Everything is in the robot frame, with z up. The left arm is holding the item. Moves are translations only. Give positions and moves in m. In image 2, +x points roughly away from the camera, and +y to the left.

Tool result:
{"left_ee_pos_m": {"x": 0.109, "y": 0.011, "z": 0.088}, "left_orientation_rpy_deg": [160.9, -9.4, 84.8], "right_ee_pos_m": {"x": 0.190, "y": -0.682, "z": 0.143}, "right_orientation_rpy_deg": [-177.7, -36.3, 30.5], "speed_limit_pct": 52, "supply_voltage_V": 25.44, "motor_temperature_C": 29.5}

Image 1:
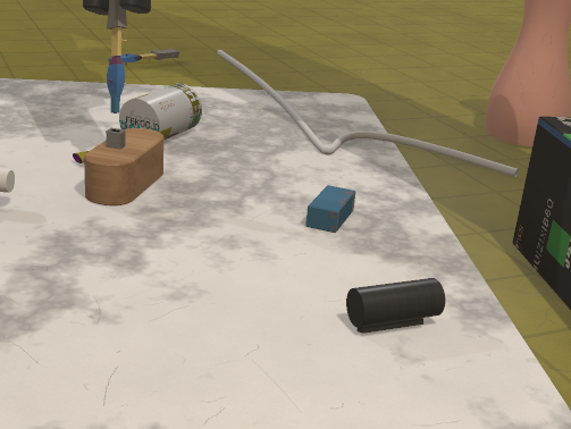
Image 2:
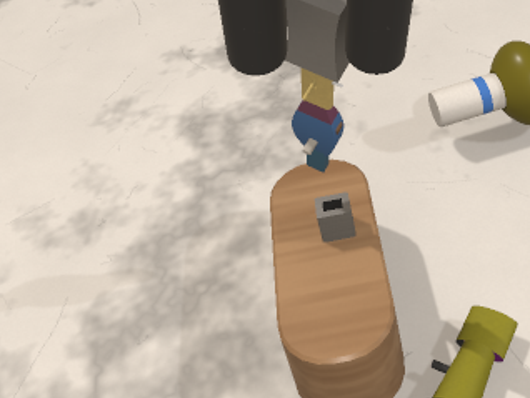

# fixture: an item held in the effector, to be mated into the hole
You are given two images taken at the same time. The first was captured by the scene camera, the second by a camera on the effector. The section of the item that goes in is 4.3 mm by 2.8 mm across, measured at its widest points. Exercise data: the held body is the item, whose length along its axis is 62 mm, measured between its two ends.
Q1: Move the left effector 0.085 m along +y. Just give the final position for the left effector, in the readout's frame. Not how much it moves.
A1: {"x": 0.109, "y": 0.096, "z": 0.088}
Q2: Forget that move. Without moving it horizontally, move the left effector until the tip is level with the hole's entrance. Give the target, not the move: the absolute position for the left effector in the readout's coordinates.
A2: {"x": 0.109, "y": 0.011, "z": 0.078}
